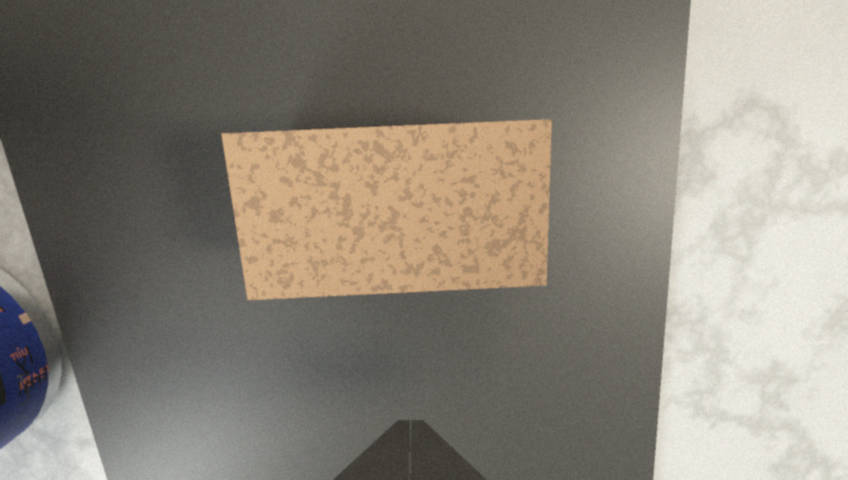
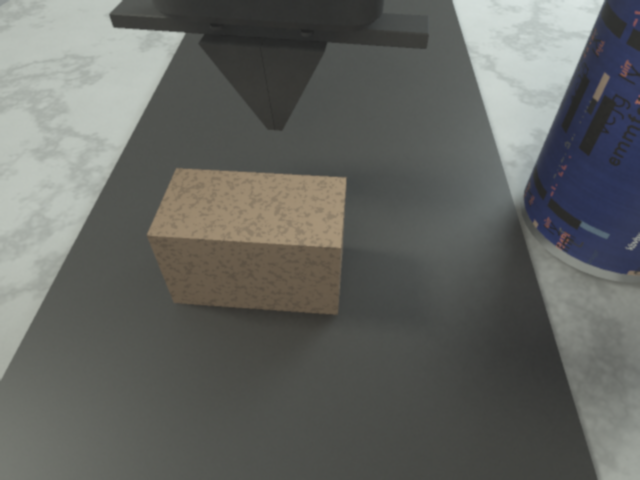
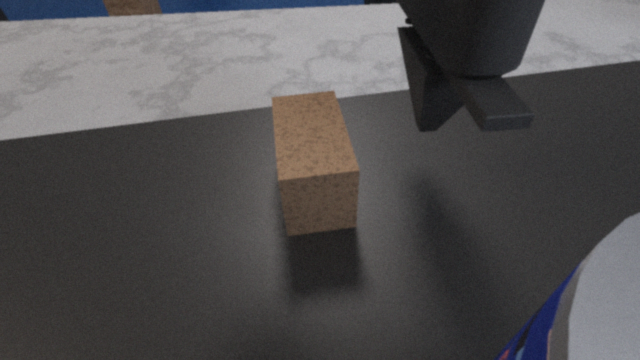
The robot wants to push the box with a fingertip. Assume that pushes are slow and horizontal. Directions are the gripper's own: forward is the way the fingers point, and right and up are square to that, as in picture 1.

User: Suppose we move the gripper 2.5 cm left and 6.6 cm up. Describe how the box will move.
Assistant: It slides, and turns clockwise by about 40° (seen from above).
